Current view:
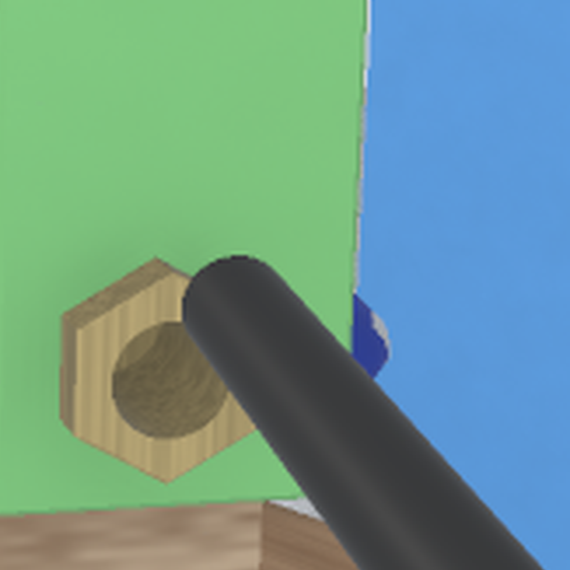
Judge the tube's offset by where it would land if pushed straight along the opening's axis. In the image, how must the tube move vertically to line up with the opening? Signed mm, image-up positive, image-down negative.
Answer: -14.4 mm
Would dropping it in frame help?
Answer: Yes
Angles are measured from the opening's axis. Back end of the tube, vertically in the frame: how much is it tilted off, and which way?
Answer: 4°, down
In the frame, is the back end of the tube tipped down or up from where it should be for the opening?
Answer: down
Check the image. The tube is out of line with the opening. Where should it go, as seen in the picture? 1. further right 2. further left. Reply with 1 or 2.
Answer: 1
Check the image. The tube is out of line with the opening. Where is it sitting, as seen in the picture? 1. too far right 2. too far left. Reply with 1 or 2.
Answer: 2
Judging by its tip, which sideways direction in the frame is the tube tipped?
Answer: Right
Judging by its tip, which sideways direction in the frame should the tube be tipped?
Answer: Left
